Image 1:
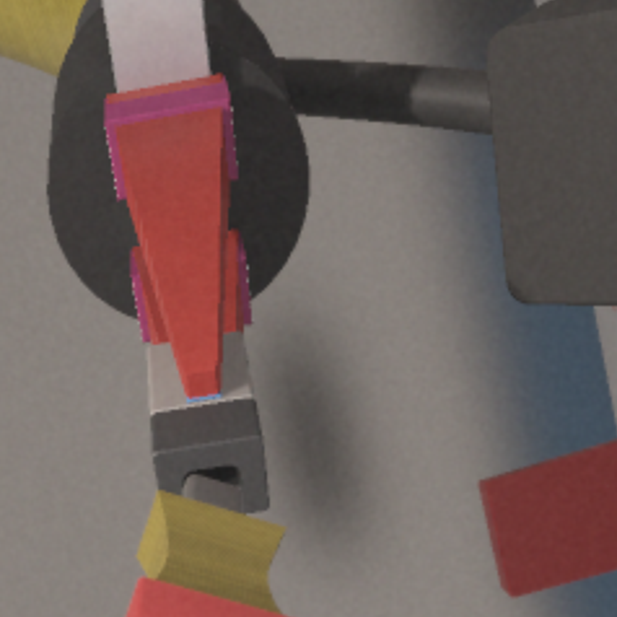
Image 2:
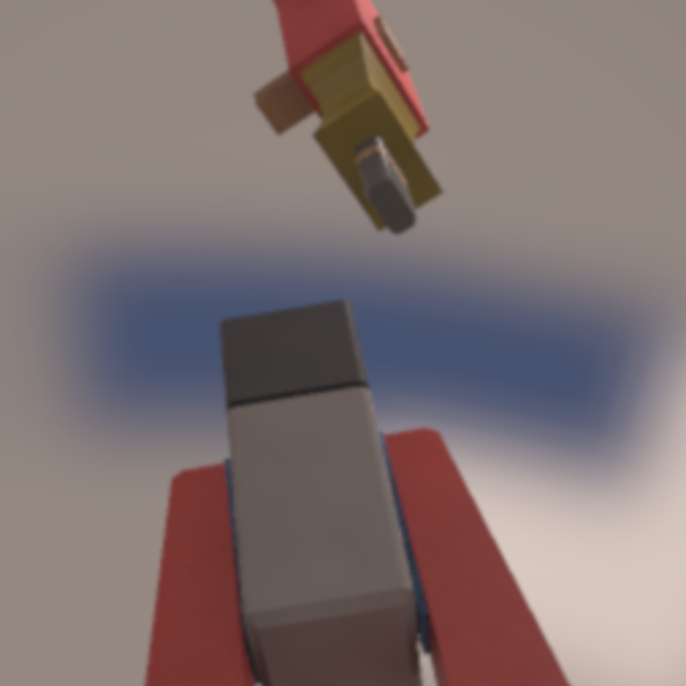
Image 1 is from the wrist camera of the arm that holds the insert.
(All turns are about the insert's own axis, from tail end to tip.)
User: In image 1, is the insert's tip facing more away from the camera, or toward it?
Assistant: Away

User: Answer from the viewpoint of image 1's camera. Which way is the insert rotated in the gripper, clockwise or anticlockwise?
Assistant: Clockwise

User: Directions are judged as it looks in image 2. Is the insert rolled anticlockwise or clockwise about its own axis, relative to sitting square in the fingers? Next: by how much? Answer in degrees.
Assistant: Anticlockwise, 25°

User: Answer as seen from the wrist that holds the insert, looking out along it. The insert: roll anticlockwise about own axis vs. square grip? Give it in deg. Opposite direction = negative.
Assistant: -25

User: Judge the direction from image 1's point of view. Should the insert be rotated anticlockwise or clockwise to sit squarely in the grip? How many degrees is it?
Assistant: Anticlockwise, 25°
